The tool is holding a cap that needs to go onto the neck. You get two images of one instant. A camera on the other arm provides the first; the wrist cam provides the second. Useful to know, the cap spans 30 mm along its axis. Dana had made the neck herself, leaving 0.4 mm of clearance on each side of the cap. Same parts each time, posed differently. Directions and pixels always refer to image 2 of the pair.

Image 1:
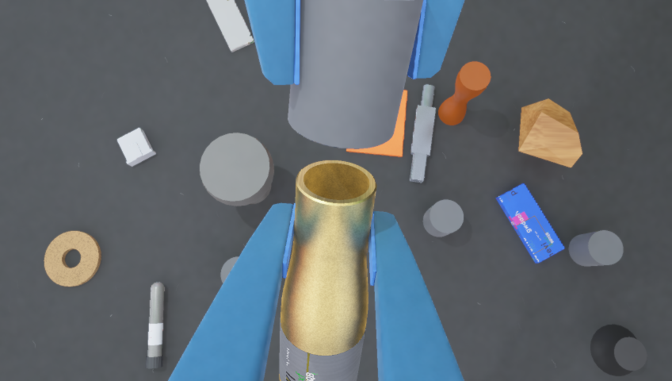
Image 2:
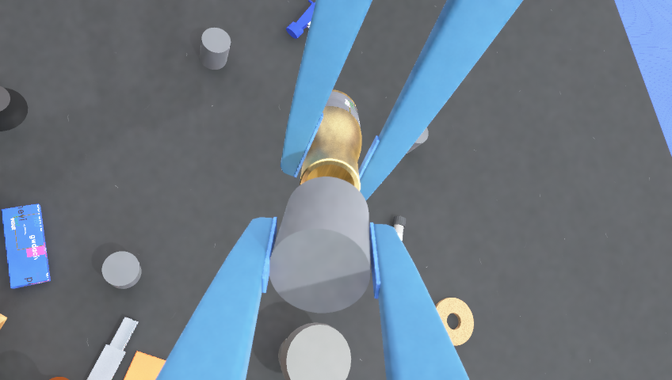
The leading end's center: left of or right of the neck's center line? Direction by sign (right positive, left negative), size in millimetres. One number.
-0.6
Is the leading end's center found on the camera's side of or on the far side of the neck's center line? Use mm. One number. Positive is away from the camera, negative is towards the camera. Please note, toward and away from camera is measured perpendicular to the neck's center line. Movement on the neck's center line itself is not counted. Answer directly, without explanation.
2.0

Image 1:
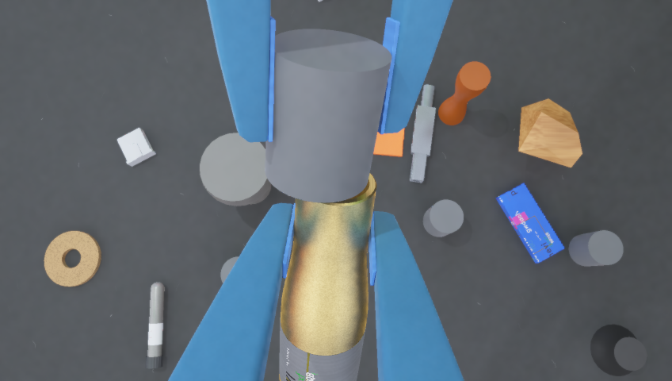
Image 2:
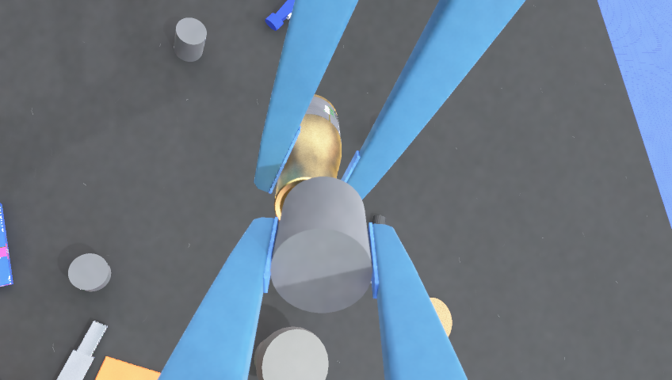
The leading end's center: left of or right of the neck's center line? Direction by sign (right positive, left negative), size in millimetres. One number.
5.2
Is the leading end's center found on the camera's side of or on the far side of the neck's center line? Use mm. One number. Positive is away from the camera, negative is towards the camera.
0.6
